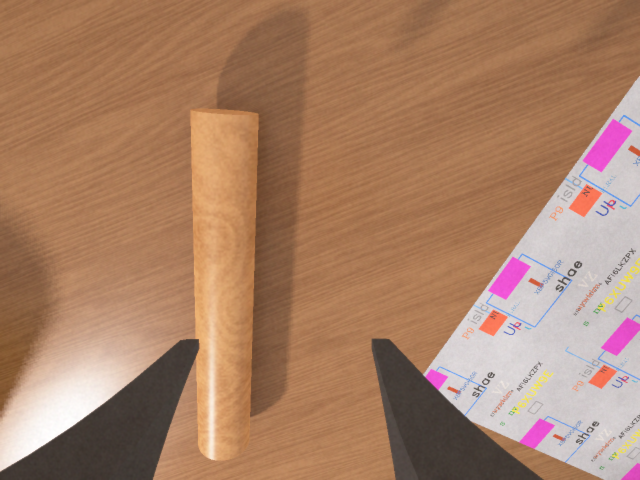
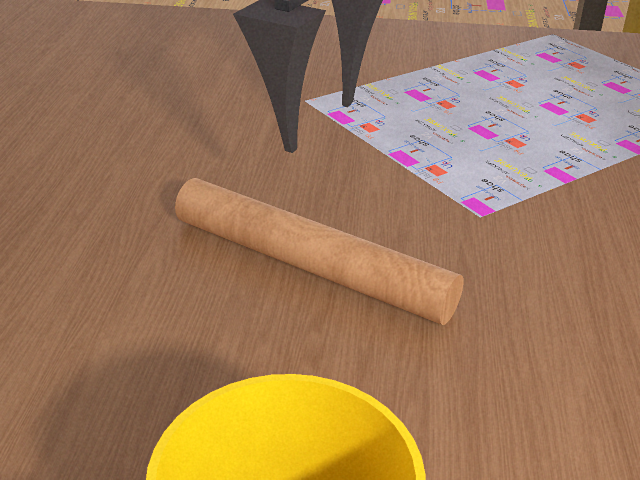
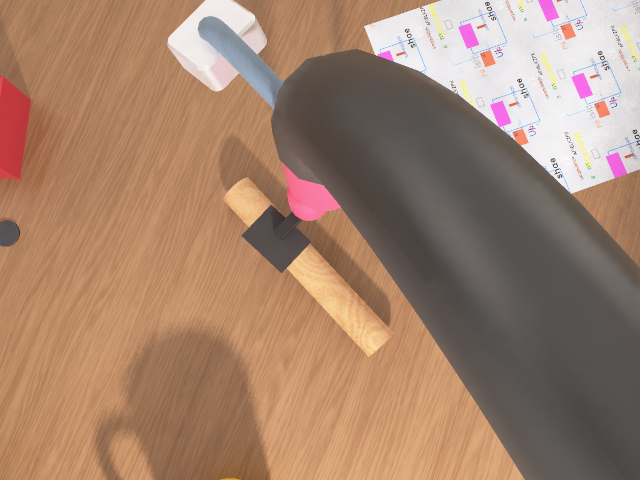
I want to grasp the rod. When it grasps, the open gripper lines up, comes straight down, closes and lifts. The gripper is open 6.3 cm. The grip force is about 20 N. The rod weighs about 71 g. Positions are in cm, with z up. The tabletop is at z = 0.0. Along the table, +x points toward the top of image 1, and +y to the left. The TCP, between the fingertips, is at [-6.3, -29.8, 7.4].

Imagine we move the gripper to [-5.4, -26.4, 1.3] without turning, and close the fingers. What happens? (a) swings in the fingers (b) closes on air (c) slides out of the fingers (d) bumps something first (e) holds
e
